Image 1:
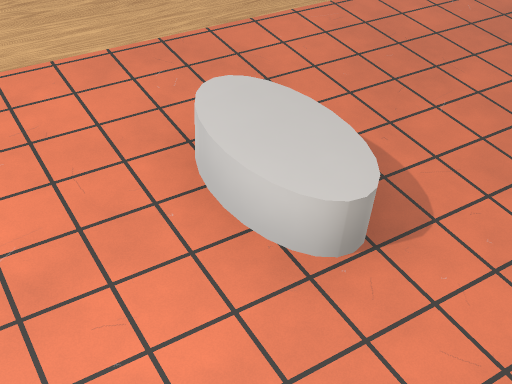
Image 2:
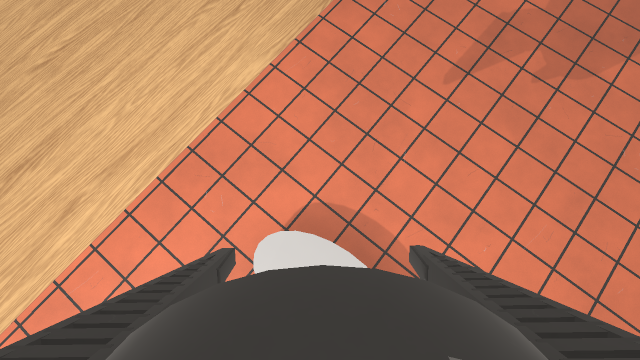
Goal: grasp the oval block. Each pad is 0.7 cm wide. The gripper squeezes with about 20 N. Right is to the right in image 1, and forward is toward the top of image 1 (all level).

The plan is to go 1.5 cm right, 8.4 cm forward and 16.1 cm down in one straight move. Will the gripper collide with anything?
No
